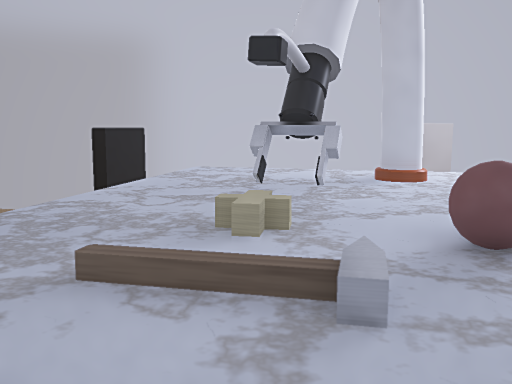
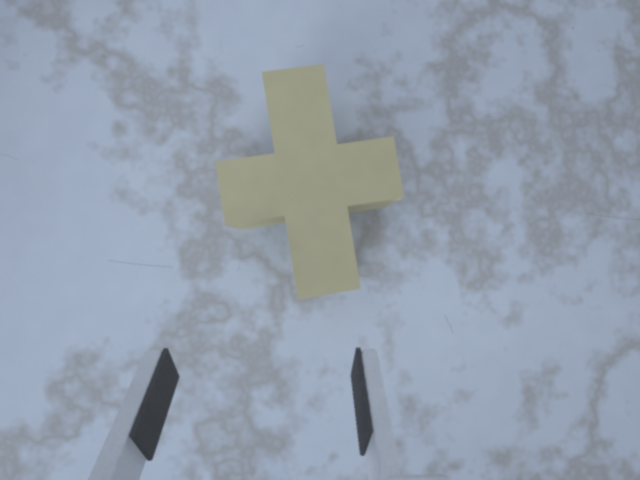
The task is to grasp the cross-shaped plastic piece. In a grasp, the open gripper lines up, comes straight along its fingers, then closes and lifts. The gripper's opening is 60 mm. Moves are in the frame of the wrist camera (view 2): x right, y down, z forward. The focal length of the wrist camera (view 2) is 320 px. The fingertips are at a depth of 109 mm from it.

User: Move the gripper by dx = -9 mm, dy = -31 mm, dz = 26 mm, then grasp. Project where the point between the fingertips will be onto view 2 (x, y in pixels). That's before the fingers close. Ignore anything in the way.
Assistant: (253, 264)

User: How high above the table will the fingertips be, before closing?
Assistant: 12 mm

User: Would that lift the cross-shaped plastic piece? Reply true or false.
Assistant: false

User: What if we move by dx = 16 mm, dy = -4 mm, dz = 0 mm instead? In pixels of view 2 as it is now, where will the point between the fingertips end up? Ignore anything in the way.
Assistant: (313, 349)

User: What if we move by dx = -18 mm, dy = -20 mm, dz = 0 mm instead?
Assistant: (212, 303)
